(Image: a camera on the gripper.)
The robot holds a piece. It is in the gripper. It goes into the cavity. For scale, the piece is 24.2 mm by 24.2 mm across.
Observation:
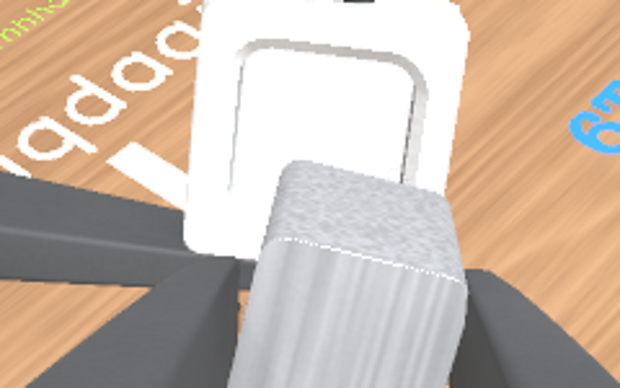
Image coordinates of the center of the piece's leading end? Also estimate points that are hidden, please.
(349, 257)
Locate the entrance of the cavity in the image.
(319, 145)
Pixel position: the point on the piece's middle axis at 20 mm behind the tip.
(346, 305)
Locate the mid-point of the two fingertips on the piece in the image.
(344, 315)
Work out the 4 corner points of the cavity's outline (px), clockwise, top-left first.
(240, 46), (419, 68), (394, 240), (223, 219)
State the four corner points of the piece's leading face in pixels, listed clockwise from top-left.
(285, 154), (456, 196), (410, 355), (246, 315)
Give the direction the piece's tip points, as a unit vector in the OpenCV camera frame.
[0.05, -0.34, 0.94]
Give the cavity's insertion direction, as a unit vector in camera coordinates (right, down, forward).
[0.05, -0.34, 0.94]
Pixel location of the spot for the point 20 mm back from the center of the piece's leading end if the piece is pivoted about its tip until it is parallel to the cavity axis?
(346, 305)
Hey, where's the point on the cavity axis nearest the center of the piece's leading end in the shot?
(311, 194)
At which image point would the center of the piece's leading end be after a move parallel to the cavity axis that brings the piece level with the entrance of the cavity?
(352, 201)
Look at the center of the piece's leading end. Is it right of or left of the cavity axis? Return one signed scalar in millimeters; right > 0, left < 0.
5
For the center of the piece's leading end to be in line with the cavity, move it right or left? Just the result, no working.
left
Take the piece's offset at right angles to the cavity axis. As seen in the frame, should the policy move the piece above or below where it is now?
Above
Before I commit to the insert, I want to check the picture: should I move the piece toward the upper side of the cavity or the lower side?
Move it toward the upper side in the picture.
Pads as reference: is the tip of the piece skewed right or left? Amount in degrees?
0 deg
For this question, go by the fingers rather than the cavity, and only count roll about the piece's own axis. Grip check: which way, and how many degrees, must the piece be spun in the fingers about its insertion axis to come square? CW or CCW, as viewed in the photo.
CCW 11°
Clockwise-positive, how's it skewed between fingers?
+11°
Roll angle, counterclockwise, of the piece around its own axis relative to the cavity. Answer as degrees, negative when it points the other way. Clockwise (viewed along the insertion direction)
-7
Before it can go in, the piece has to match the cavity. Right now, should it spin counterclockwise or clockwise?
counterclockwise
